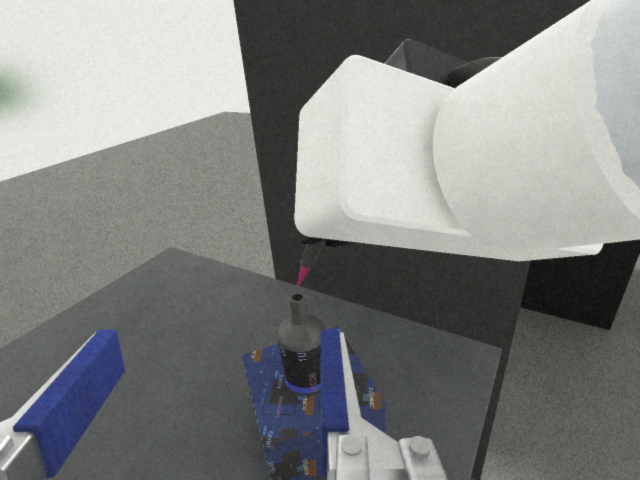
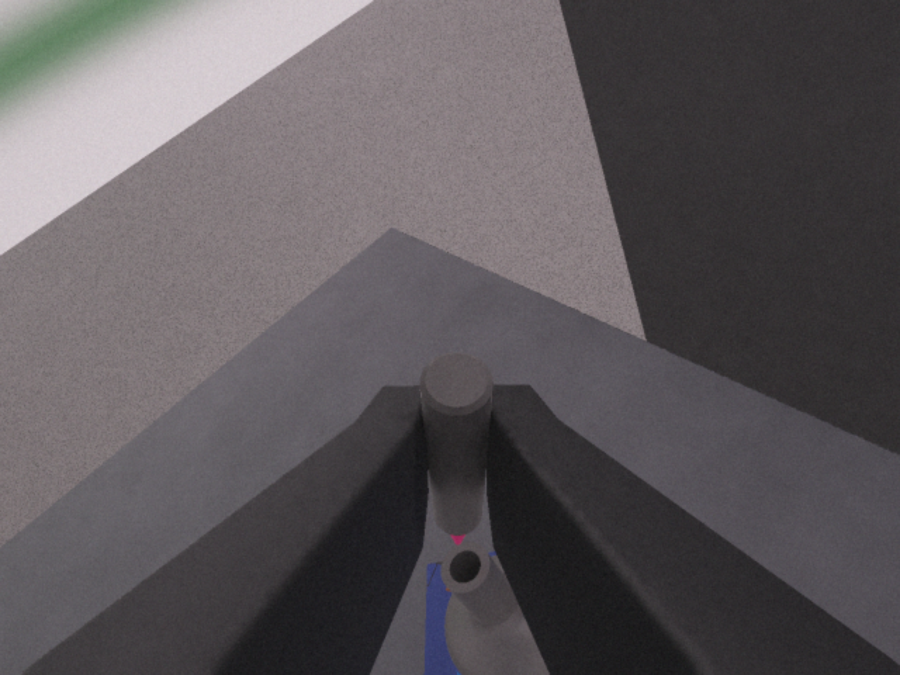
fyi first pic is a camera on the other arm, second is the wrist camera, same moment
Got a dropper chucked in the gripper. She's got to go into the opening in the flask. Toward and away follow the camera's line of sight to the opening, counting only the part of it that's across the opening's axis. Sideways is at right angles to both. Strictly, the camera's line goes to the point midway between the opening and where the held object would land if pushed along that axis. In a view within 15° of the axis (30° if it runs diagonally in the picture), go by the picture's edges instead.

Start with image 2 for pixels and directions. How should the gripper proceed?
Tilt the dropper's upper end 10.2° to the left and 21.6° further from the camera, pivoting on its tip. Shift the dropper 0.28 cm to the left and 0.06 cm nearer to the camera. Then guide it straight in.
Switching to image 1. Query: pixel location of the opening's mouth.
x=297, y=297
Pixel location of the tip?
x=297, y=285
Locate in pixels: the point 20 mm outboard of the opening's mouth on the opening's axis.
x=295, y=278
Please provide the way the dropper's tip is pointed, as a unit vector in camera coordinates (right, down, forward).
[-0.33, 0.79, 0.52]
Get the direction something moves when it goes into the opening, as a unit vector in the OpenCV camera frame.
[0.08, 0.87, 0.48]
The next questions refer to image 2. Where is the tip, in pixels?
x=458, y=541
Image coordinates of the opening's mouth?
x=465, y=566
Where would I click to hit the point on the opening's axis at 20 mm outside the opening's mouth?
x=438, y=533
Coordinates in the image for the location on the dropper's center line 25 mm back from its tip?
x=457, y=510
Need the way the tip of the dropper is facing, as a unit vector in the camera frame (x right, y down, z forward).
[0.01, 0.57, 0.82]
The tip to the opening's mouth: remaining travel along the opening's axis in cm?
1.04 cm
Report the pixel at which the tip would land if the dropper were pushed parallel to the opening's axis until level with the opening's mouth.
x=471, y=558
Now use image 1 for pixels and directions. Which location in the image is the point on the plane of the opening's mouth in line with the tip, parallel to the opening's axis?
x=299, y=295
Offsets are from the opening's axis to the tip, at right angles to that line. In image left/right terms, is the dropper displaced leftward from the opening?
No
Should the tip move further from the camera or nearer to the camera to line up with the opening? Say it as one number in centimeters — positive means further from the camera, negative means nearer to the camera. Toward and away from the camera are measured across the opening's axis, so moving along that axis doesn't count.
-0.25
